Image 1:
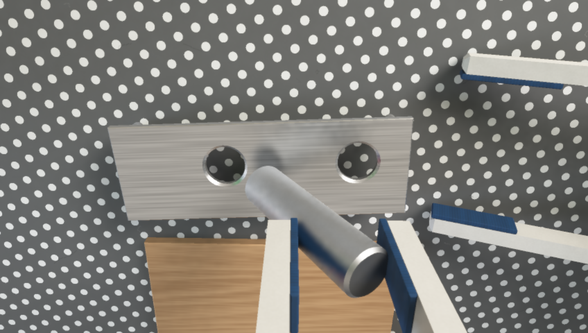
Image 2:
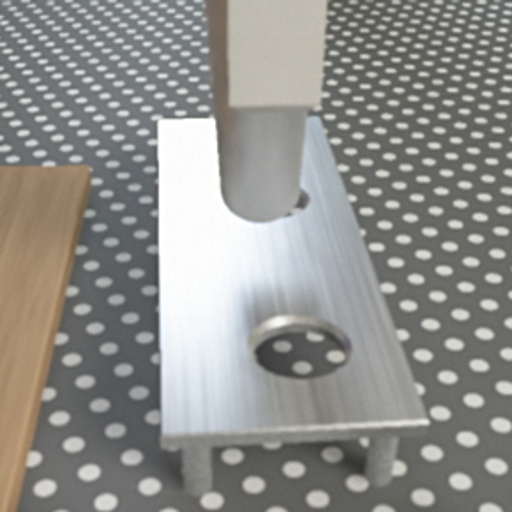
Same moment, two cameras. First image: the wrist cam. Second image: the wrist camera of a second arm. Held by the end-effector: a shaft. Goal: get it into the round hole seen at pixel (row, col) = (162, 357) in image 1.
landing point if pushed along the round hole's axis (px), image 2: (258, 235)
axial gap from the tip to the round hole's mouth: 10.3 mm
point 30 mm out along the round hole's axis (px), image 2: (308, 189)
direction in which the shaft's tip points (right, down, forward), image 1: [-0.53, -0.37, 0.77]
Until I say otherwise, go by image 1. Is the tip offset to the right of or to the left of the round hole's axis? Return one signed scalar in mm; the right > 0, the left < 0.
-39.2
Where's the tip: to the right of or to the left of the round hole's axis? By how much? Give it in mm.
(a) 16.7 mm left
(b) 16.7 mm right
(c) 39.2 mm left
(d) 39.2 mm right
c
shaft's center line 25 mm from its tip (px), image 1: (296, 212)
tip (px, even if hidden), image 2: (259, 190)
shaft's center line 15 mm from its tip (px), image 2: (259, 147)
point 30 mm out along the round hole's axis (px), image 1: (370, 195)
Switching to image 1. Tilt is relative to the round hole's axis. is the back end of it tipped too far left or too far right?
right
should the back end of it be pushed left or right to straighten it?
left
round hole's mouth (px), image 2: (299, 345)
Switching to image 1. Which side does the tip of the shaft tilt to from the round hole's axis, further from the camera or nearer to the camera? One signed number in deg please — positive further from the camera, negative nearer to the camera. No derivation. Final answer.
-6
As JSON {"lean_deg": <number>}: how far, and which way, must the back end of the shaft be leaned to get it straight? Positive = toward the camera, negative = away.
{"lean_deg": 6}
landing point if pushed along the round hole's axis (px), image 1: (264, 173)
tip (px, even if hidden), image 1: (262, 184)
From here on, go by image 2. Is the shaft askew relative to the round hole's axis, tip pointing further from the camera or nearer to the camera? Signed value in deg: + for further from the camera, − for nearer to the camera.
32
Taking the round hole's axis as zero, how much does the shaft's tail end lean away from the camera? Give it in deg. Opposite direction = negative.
-32
